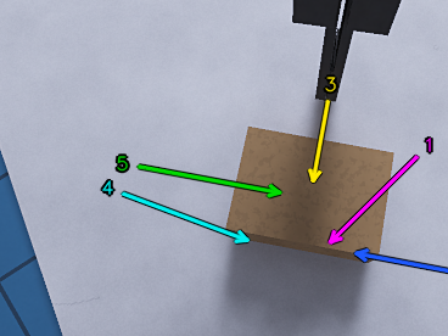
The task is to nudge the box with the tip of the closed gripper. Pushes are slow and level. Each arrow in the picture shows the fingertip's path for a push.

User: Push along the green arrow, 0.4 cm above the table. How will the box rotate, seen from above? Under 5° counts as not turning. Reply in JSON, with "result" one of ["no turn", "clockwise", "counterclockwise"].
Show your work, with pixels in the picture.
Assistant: The push goes from [139, 166] to [279, 192].
In the picture, it goes mostly right.
The center of mass is at [309, 196].
The push's line passes through the center of mass.
Pushing right, through the center of mass, slides it with almost no turn.
Answer: {"result": "no turn"}
